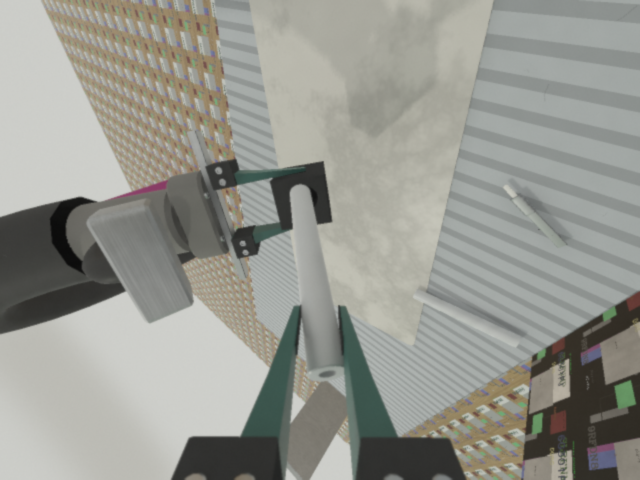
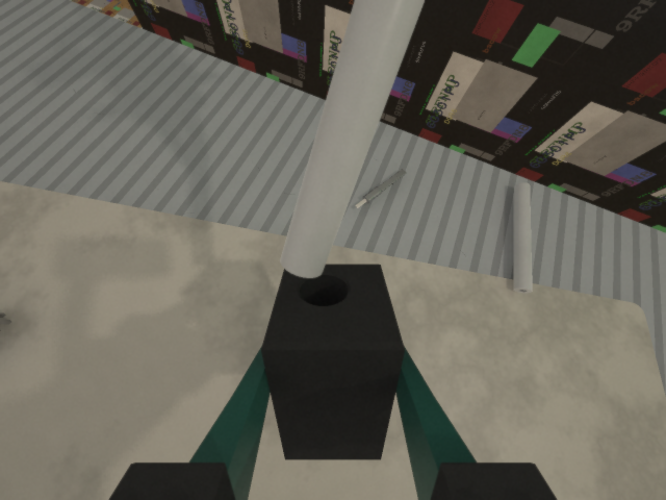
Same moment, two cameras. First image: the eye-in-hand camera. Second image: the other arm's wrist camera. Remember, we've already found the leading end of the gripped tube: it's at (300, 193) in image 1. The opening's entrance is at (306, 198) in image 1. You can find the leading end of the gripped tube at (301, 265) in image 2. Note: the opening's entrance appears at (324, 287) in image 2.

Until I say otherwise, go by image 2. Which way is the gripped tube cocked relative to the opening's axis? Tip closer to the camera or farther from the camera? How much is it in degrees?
Closer, 4 deg
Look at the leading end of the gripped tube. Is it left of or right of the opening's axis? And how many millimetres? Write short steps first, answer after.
Tip at (301, 265), opening at (324, 287)
Gap along the axis ≈ 10.9 mm
Pushed straight in, it lands at (303, 292)
Its miss has a component of 20.4 px left
Scale that way ≈ 3.01 px/mm
Offset = 20.4 / 3.01 = 6.8 mm
Answer: Left, 6.8 mm
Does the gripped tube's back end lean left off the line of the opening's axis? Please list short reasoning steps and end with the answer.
Tip at (301, 265)
50 mm back along its center line: (362, 82)
If it were straight, that would be at (286, 64)
The difference has a component of 76.3 px right
At about 4.59 px/mm, that's 76.3 / 4.59 = 16.6 mm
Its back end leans asin(16.6 / 50) = 19° that way, so its tip points left
Answer: No
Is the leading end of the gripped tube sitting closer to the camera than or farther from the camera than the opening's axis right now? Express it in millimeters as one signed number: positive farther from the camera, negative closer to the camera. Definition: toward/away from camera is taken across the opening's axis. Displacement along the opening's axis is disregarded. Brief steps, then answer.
Image 2: tip at (301, 265), opening at (324, 287)
Image 1: tip at (300, 193), opening at (306, 198)
Let g be the gap along the axis, d the offset away from image 2's camera, and s the offset to the right in image 2
s ≈ -6.8 mm
In image 2 it looks 7.1 mm out along the axis: 0.78 g + 0.63 d + 0.03 s = 7.1
In image 1 it looks -4.8 mm across the axis (right is positive): 0.89 d + 0.46 s = -4.8
Solving: g = 10.9 mm, d = -1.9 mm
Answer: -1.9
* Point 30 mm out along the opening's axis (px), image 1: (303, 211)
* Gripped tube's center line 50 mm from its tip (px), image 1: (307, 244)
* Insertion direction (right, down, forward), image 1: [0.00, -0.41, 0.91]
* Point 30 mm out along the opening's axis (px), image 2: (322, 202)
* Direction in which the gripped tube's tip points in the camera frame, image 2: [-0.33, 0.85, 0.40]
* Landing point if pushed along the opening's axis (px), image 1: (301, 189)
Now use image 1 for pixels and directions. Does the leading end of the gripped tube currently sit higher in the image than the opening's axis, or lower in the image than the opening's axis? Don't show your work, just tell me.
Higher
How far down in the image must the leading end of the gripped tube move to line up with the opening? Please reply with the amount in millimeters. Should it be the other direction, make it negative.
6.1
